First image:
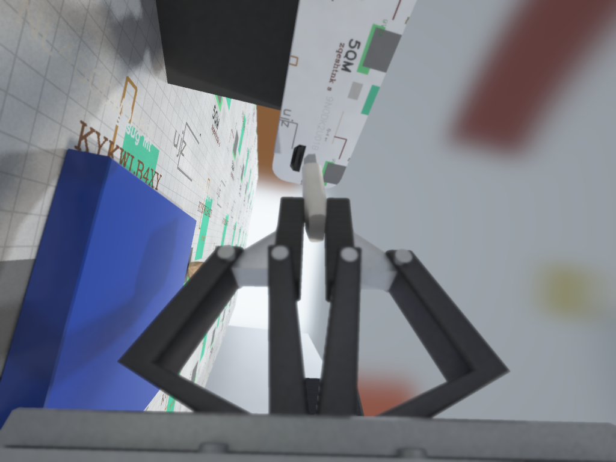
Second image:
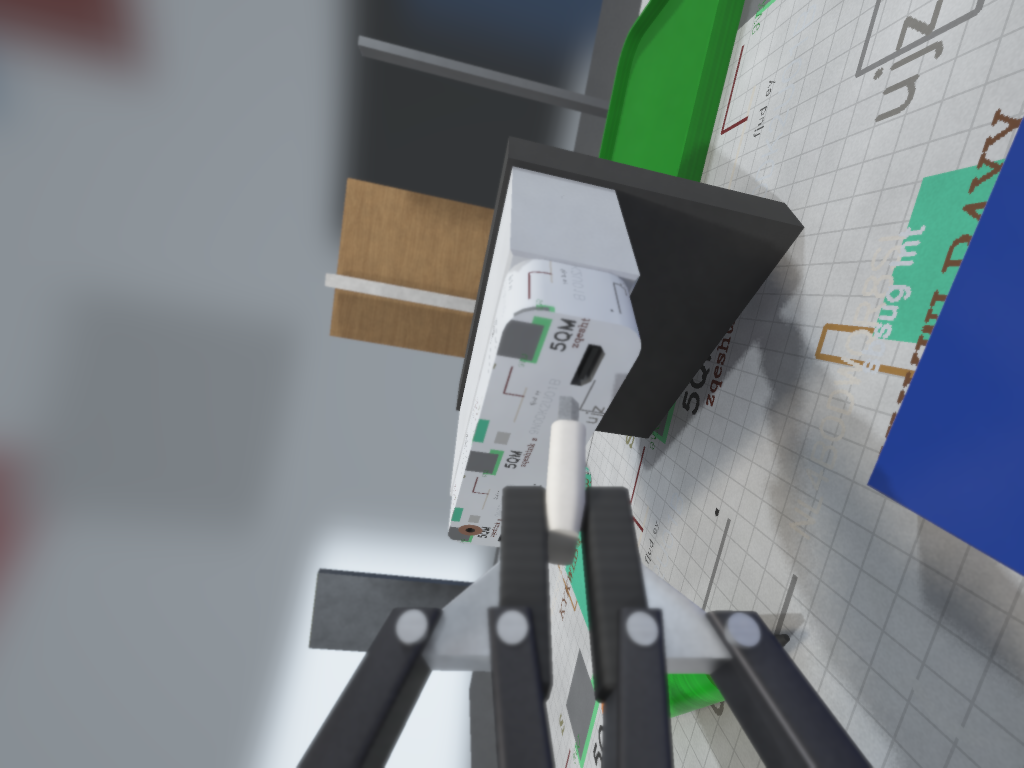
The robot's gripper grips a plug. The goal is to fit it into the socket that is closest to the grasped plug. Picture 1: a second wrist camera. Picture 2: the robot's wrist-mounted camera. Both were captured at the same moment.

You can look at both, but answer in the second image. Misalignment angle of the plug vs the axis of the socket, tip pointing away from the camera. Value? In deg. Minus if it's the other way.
+2
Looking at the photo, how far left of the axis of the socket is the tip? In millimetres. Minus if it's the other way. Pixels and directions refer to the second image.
+6
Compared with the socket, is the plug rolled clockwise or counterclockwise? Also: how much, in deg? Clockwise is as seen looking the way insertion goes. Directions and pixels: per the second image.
13° counterclockwise
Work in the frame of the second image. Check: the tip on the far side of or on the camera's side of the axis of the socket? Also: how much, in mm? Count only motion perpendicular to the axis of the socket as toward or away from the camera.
3 mm to the far side
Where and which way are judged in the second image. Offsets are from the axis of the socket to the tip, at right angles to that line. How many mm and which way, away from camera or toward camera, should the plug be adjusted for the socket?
3 mm toward the camera.
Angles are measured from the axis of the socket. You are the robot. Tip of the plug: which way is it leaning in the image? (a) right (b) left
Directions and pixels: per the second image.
a
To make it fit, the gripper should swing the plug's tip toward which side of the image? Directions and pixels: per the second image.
Left
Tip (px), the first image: [309, 167]
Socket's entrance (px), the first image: [297, 158]
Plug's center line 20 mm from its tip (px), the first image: [313, 203]
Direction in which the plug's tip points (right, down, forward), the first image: [-0.08, -0.78, 0.62]
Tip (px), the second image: [567, 415]
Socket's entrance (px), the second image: [588, 366]
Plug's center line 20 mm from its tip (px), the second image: [564, 490]
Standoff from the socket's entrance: 12 mm
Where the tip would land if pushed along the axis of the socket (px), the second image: [564, 378]
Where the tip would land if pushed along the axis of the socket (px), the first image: [309, 150]
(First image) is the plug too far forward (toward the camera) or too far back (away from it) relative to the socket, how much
too far forward, 5 mm
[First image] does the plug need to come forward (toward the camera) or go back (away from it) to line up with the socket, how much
back, 5 mm
